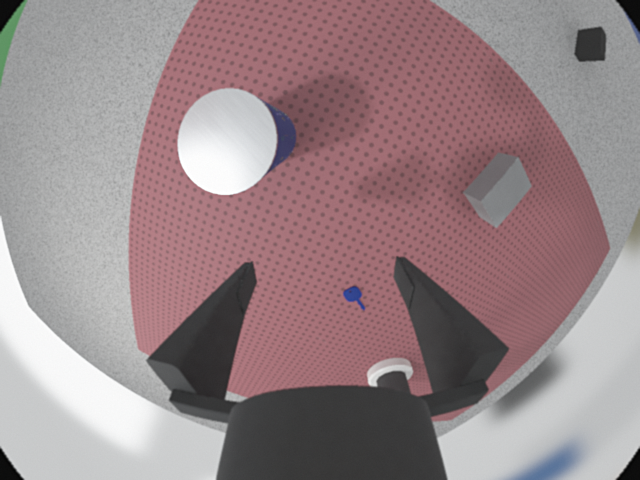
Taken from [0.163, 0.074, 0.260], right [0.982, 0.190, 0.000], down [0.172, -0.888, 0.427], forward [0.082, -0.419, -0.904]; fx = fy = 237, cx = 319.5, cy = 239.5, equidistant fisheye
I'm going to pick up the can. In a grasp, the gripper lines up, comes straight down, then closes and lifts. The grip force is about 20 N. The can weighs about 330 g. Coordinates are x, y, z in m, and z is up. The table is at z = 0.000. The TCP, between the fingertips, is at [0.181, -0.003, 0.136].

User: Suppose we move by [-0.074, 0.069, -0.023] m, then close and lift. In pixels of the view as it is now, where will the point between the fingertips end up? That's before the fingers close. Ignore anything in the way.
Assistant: [229, 136]

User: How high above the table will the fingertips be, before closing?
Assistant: 0.113 m

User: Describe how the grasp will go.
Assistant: It's held firmly, and lifts cleanly.

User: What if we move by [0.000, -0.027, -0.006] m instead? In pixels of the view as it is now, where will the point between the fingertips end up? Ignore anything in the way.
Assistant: [317, 296]

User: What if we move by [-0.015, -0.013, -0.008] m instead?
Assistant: [299, 276]

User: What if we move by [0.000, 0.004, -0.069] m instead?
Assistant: [324, 224]

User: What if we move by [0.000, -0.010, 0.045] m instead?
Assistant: [322, 335]

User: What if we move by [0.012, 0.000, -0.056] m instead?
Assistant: [338, 236]

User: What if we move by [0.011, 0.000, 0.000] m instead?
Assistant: [342, 272]

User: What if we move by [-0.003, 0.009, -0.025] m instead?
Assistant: [322, 240]

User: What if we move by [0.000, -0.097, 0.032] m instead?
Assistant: [300, 391]
